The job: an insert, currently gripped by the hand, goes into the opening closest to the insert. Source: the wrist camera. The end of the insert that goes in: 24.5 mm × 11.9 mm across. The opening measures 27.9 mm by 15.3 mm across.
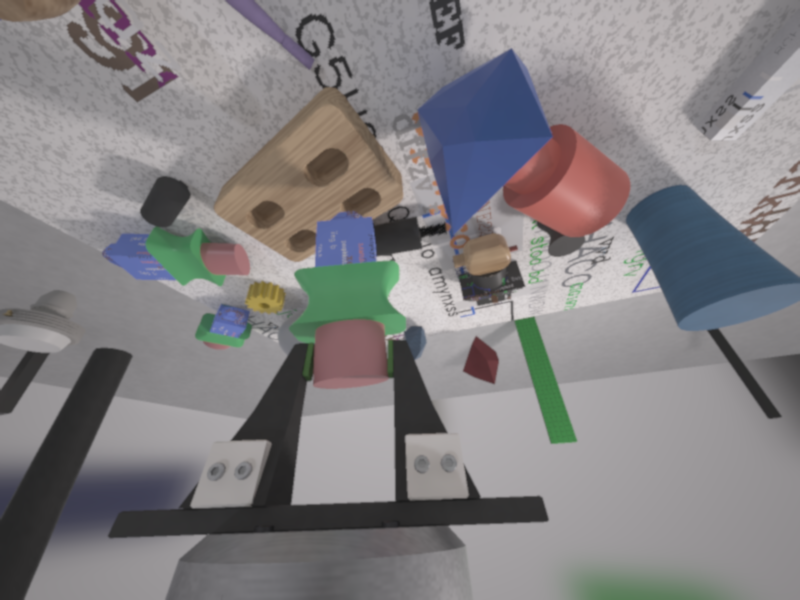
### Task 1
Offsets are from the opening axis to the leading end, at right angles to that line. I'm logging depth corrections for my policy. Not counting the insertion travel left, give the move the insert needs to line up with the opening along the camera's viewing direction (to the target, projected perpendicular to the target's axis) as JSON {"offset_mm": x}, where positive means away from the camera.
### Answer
{"offset_mm": 4}
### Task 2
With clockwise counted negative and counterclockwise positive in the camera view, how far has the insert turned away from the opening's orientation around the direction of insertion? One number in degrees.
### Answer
-33.1°
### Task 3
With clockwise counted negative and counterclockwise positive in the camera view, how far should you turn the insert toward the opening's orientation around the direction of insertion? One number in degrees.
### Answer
+33.1°
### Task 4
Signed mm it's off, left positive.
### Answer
7 mm
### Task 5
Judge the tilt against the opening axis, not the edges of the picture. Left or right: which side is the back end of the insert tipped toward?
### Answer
Right
